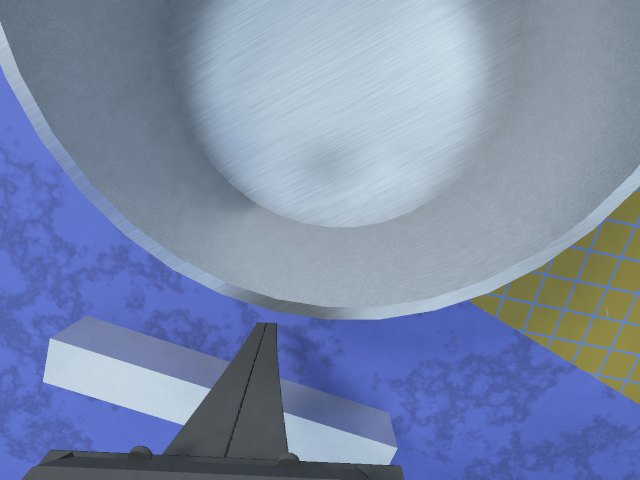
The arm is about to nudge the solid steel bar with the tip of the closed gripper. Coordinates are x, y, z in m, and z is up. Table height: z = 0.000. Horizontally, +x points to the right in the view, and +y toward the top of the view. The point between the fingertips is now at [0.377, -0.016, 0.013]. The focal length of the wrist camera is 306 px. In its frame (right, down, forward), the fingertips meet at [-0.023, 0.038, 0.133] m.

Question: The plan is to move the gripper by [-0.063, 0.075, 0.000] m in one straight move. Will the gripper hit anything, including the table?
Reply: No.

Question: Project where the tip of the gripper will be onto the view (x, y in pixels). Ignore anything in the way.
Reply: [94, 147]

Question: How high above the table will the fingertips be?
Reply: 0.013 m
